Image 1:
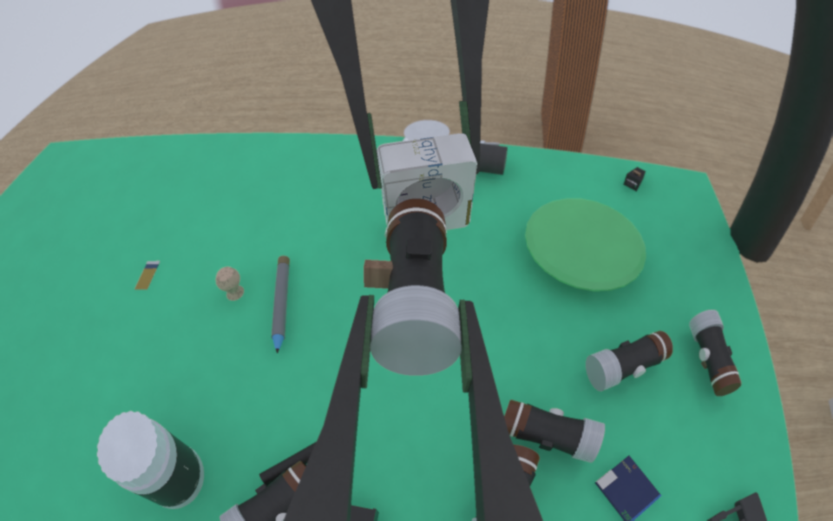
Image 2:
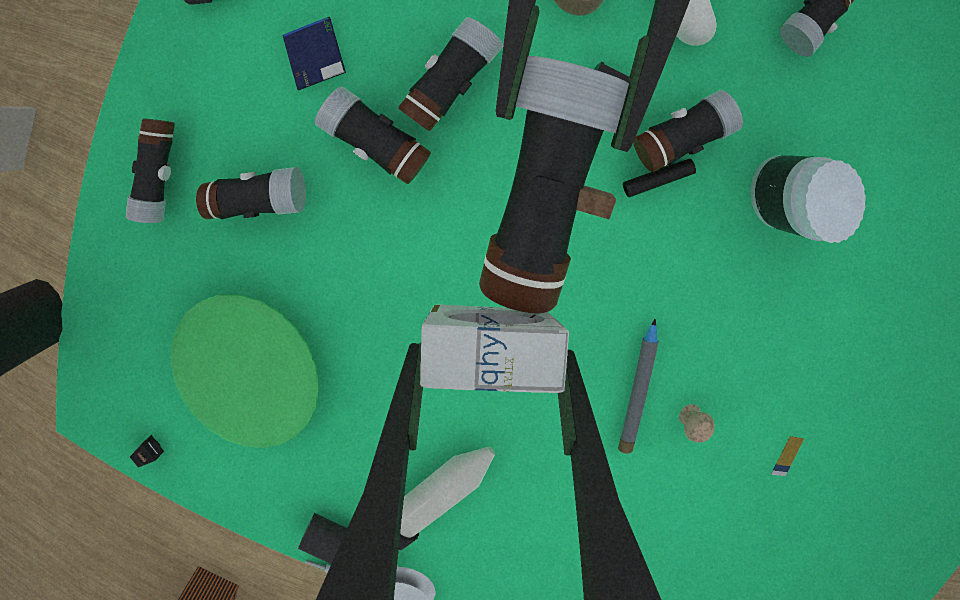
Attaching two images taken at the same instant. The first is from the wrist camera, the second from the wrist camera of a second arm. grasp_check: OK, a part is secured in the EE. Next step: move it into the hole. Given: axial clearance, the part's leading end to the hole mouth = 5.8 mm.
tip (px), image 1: [416, 221]
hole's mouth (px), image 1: [429, 201]
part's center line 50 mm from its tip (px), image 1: [416, 311]
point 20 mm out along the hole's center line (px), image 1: [440, 240]
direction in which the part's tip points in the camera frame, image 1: [0.00, -0.65, 0.76]
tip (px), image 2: [517, 295]
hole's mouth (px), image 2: [494, 316]
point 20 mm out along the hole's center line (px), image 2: [497, 245]
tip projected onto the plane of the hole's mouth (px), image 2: [516, 315]
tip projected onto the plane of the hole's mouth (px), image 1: [413, 210]

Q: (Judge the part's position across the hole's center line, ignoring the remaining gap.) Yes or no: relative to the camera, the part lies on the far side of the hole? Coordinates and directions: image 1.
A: Yes

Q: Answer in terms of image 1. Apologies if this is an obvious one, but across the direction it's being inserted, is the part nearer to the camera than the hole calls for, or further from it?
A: further

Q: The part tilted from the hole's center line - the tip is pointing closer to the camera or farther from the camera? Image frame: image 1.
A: farther

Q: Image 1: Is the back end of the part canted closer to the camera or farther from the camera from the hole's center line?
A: closer

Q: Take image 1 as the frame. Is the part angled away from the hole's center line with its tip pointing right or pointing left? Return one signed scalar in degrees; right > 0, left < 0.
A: +8

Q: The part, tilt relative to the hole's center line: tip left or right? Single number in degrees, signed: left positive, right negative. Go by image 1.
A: -8
